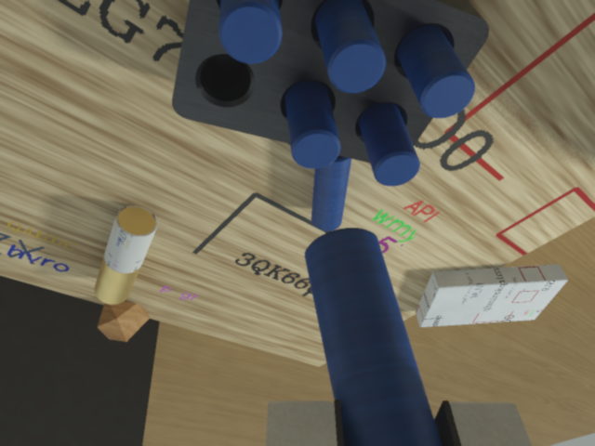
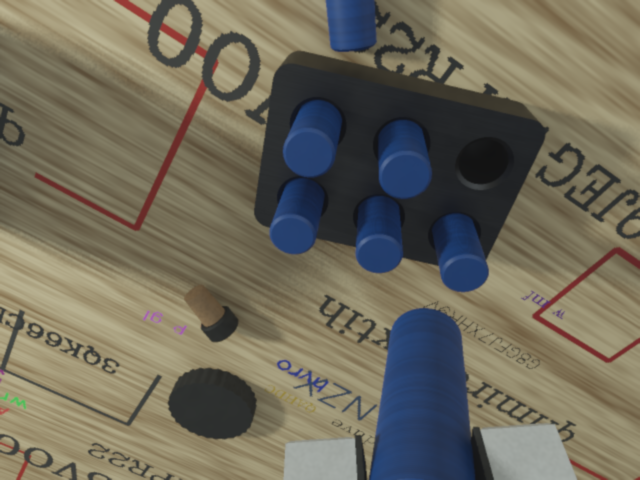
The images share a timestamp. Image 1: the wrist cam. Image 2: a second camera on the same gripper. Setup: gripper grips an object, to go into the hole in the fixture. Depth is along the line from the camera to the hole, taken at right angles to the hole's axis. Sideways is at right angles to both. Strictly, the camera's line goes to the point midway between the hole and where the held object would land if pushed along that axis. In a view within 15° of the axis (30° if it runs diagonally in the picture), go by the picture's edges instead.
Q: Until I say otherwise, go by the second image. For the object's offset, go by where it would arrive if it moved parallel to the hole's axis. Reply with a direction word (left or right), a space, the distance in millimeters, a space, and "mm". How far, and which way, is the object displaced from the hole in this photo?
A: left 30.1 mm
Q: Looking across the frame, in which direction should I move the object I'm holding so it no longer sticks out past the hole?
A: To the right.
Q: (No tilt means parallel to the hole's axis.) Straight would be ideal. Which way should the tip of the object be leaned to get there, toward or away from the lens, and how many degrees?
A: Toward the lens, 11°
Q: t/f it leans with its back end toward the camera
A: true
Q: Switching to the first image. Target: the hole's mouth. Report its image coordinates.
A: (225, 81)
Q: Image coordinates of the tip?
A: (340, 245)
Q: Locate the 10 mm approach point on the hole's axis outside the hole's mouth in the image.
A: (224, 97)
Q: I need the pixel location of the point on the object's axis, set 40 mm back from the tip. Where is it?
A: (388, 433)
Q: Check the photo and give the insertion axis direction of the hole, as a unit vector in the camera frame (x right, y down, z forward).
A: [-0.08, -0.75, 0.66]
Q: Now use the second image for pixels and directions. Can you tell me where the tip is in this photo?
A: (425, 336)
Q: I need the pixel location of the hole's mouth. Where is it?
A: (484, 164)
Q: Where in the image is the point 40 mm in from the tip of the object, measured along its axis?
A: (421, 467)
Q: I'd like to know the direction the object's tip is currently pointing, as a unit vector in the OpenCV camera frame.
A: [0.22, -0.38, 0.90]
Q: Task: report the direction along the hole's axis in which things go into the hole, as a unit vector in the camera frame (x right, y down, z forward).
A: [0.10, -0.53, 0.84]
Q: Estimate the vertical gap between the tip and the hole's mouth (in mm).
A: 84.2 mm
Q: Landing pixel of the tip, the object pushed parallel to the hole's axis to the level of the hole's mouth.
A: (407, 187)
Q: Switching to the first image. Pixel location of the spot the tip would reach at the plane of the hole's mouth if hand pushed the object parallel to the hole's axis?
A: (305, 61)
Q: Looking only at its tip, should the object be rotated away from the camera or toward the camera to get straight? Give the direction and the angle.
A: Away from the camera, 10°
